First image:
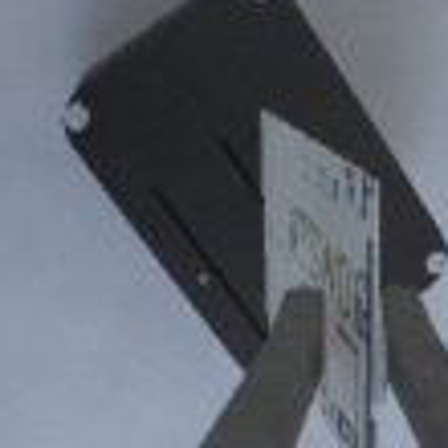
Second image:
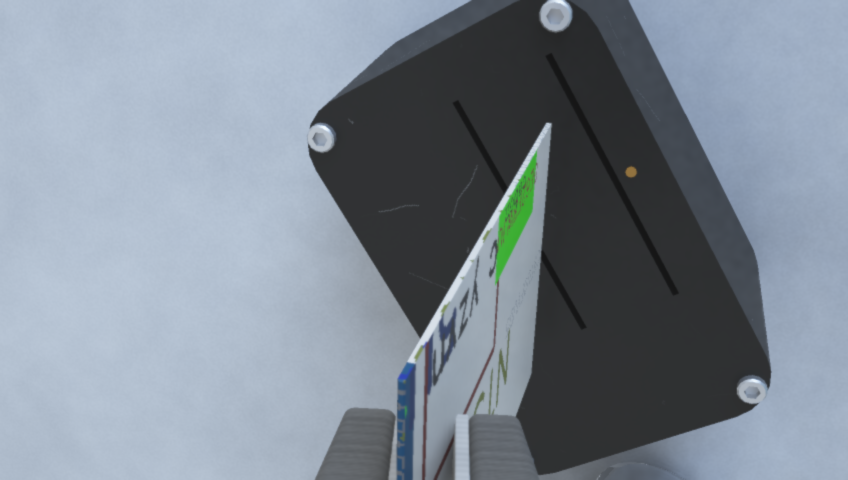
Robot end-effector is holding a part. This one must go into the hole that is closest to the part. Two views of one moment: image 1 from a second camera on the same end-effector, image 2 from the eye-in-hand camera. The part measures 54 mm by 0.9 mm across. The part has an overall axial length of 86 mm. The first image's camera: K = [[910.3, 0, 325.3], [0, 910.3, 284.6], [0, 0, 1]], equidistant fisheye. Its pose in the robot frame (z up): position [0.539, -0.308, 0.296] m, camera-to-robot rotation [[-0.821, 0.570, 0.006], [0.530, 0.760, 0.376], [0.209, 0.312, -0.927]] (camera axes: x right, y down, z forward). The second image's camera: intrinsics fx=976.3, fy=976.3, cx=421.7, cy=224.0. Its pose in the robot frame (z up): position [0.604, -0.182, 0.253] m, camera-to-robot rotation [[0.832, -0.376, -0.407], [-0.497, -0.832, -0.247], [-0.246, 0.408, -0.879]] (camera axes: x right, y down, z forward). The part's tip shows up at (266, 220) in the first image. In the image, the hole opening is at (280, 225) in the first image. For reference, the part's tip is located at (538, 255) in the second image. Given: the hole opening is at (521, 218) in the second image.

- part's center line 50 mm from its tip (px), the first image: (317, 282)
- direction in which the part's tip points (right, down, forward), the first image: [-0.26, -0.30, 0.92]
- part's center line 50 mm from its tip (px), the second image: (474, 400)
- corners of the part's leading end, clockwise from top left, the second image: (546, 129), (551, 130), (531, 367), (527, 366)
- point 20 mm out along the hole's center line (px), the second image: (504, 263)
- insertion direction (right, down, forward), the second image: [0.25, -0.41, 0.88]
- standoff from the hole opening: 8 mm
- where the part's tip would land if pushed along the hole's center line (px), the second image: (544, 238)
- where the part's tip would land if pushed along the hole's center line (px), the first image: (261, 212)

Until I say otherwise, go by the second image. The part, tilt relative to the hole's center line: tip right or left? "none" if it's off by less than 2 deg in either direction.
right

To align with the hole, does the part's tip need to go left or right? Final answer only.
left

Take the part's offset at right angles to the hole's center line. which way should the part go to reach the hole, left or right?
left

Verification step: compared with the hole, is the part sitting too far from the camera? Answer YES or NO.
YES

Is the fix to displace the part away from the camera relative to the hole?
No

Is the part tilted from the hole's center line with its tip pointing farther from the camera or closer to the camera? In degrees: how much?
closer, 0.8 deg

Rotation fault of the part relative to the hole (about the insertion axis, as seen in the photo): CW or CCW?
CW

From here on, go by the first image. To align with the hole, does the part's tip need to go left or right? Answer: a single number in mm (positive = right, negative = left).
5

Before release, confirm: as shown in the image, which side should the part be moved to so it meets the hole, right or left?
Right
